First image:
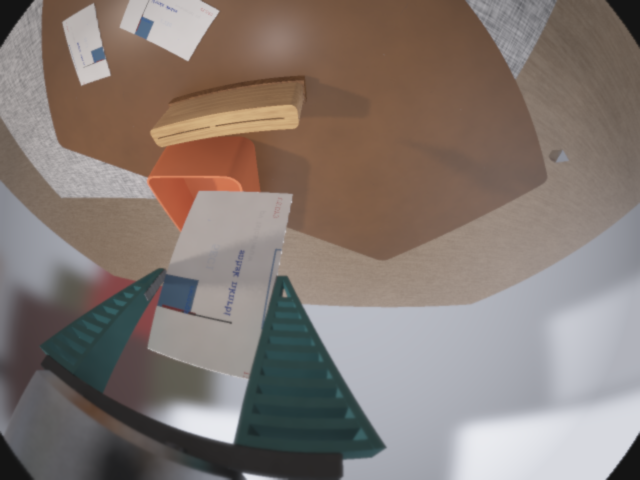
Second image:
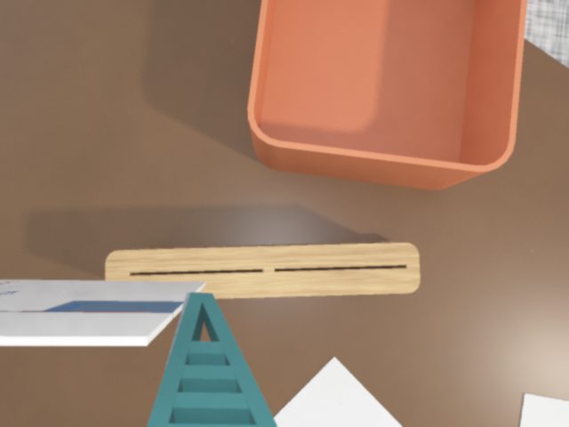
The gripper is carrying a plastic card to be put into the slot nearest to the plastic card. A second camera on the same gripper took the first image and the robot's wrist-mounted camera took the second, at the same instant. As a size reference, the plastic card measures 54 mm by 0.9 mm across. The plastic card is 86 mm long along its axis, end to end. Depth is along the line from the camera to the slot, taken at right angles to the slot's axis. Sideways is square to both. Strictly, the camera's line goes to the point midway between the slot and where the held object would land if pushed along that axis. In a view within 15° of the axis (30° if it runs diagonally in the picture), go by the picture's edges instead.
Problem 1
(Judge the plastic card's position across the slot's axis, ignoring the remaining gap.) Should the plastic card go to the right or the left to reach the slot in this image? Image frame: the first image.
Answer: The left

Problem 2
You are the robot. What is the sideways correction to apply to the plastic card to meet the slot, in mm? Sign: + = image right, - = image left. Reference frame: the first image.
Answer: -12.0 mm

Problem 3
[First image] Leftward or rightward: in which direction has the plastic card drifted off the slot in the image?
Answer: Rightward

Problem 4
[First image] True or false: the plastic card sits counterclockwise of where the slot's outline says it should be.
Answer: False.

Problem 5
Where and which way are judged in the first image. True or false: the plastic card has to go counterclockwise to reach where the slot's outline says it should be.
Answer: True.

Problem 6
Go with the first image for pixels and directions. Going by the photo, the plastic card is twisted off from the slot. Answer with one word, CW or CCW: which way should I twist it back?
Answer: CCW

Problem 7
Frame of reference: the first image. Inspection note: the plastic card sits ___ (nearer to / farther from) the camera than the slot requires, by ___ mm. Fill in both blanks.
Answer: Nearer to, 7.0 mm

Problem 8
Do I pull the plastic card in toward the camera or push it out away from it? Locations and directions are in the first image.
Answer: Push it out away from the camera, 7.0 mm.

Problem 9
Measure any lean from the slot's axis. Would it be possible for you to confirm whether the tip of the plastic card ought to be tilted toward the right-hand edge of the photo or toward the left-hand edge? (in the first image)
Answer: It ought to be tilted toward the left-hand edge.

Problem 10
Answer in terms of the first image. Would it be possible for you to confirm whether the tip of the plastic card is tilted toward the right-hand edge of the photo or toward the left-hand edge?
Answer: It is tilted toward the right-hand edge.
